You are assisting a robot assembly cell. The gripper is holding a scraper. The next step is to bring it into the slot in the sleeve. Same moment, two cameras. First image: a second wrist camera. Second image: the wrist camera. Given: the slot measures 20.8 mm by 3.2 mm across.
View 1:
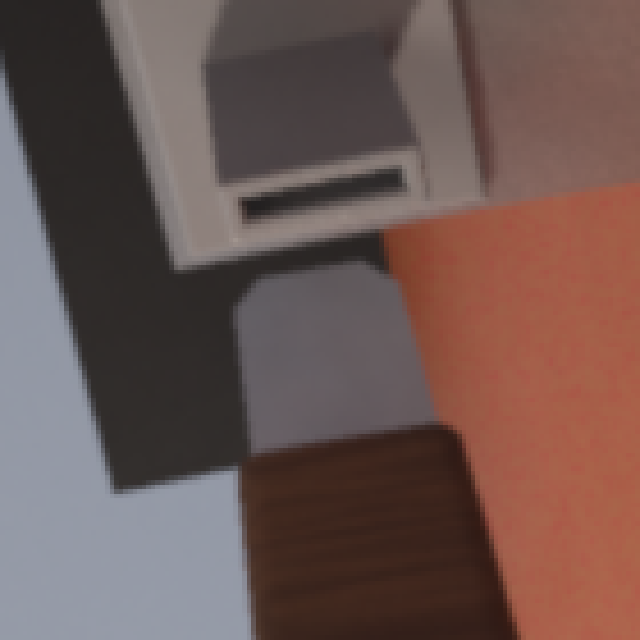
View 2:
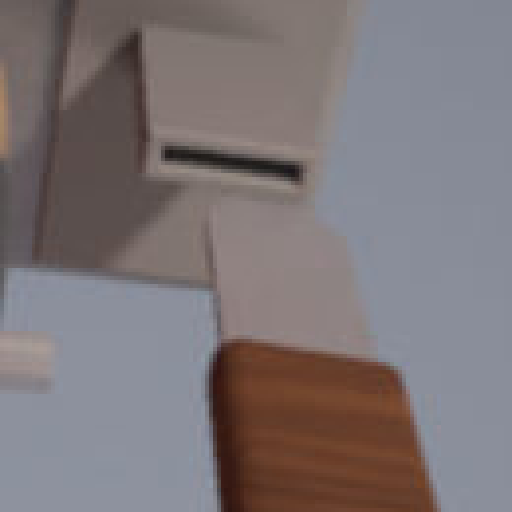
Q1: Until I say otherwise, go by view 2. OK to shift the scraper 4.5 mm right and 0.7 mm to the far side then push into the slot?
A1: Not yet. That move goes the wrong way. Move the scraper 4.5 mm left and 0.7 mm to the far side. Then guide it straight in.
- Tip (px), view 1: [311, 272]
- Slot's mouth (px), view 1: [325, 193]
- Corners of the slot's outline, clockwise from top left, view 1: [243, 199], [403, 166], [407, 188], [248, 220]
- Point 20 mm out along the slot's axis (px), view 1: [342, 259]
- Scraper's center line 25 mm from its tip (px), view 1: [331, 371]
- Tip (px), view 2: [269, 207]
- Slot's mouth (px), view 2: [230, 166]
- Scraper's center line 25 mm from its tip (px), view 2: [287, 293]
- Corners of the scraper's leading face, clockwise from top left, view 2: [227, 196], [313, 212], [311, 217], [225, 202]
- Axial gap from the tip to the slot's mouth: 17.2 mm
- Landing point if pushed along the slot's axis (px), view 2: [258, 156]
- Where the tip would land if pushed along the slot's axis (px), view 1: [298, 215]

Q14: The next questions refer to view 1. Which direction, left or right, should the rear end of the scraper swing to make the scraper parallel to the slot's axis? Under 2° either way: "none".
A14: none

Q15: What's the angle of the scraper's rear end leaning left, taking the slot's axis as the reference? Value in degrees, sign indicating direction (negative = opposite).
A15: 0
